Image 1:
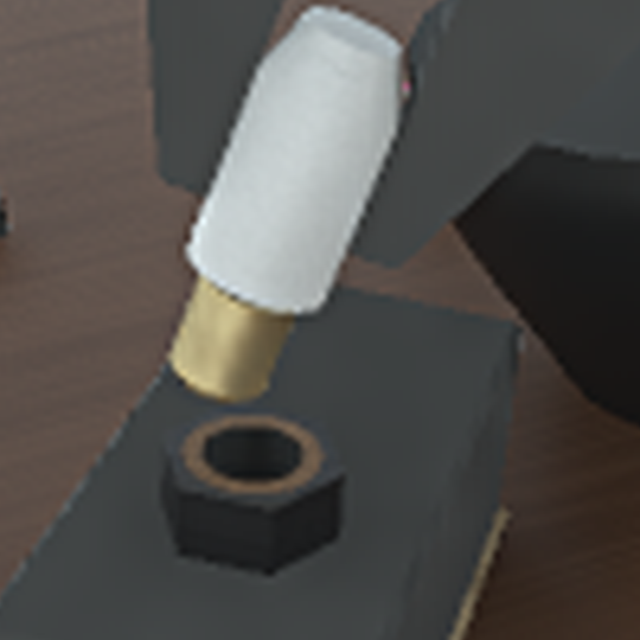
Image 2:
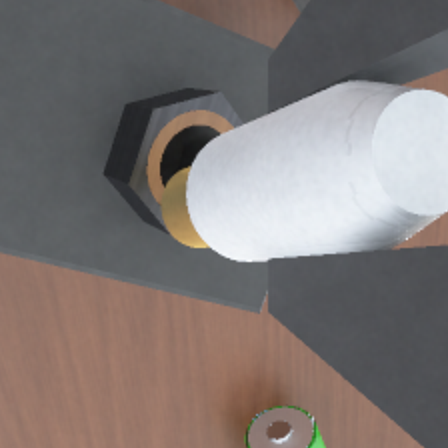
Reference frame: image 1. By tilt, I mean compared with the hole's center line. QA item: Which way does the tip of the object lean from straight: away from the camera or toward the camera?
The tip leans 4° toward the camera.
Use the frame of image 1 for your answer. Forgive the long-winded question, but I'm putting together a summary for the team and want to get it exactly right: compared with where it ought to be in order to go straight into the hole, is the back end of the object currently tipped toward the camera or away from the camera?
Away
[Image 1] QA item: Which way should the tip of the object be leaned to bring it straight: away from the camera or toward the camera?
The tip should be leaned 4° away from the camera.
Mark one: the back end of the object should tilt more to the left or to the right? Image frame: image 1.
left
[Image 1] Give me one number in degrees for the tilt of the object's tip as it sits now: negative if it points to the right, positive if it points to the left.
+18°
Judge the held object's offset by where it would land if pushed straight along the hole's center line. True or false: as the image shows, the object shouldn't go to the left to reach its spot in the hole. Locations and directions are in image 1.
True
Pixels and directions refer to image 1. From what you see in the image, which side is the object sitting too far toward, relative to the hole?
The left
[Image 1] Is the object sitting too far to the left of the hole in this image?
Yes
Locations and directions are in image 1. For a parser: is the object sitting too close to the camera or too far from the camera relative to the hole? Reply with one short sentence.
It is too far from the camera.
